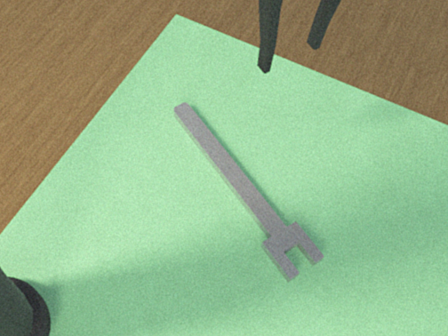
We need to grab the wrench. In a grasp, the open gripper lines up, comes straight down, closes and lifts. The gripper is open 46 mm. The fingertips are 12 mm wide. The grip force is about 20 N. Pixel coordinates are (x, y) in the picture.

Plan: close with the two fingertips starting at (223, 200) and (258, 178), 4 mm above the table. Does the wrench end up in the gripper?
Yes.
